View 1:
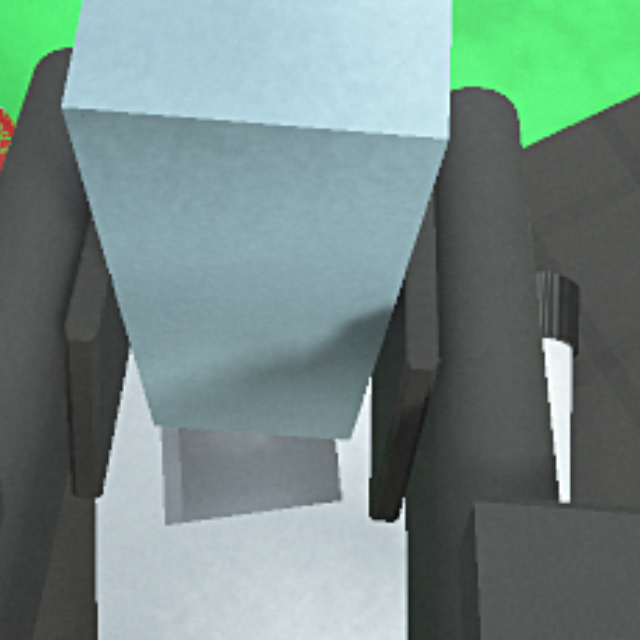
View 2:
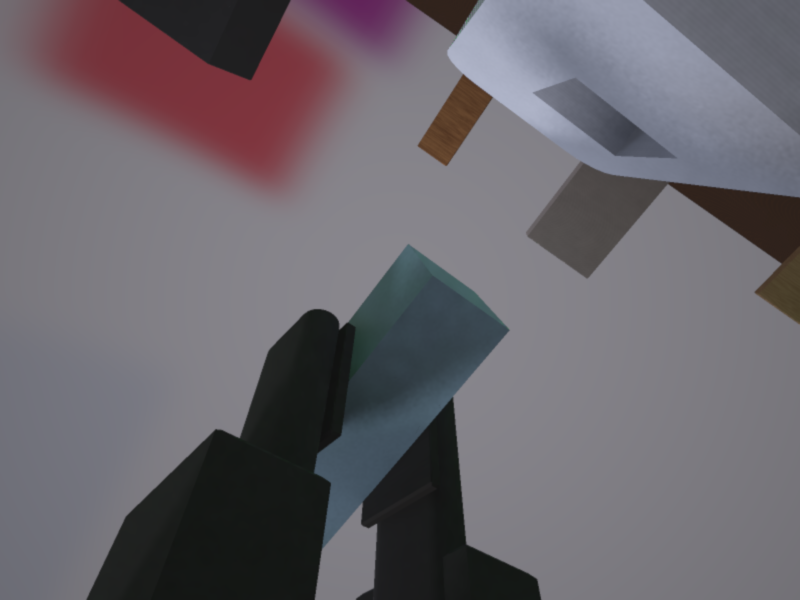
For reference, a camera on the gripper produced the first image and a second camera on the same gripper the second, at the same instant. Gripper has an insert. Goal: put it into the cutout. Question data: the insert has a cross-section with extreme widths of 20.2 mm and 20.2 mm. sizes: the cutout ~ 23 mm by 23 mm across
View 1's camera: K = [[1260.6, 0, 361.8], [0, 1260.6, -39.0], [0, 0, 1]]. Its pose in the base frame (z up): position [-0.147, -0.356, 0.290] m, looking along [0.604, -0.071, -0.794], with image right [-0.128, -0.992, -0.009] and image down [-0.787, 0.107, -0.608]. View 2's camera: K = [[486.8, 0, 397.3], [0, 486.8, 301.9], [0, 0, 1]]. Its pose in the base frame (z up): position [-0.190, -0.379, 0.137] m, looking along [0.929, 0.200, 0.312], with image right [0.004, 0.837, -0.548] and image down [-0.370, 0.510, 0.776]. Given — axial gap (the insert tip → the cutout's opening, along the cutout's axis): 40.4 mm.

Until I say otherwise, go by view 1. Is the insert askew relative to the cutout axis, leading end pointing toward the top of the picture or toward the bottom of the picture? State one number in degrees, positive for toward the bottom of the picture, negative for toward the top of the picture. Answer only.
-0.6

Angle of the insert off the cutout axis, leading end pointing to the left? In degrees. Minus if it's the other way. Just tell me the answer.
4.3

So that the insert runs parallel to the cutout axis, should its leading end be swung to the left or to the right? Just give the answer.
Right

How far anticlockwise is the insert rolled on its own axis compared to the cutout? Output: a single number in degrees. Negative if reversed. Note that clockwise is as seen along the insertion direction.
-10.5

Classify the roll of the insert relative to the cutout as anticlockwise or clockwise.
Clockwise
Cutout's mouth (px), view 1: (247, 421)
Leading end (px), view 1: (262, 334)
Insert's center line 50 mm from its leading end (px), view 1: (268, 144)
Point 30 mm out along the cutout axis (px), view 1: (227, 359)
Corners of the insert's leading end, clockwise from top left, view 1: (180, 236), (361, 250), (350, 440), (153, 425)
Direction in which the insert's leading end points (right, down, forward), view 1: [-0.08, 0.53, 0.84]
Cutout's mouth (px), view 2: (598, 122)
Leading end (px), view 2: (456, 284)
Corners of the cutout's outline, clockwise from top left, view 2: (532, 92), (575, 77), (677, 158), (615, 156)
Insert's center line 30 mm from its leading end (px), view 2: (369, 392)
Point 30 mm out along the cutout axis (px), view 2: (503, 253)
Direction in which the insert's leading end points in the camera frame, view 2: [0.60, -0.77, -0.20]
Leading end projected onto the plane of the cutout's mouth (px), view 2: (581, 107)
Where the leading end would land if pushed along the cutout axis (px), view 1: (281, 422)
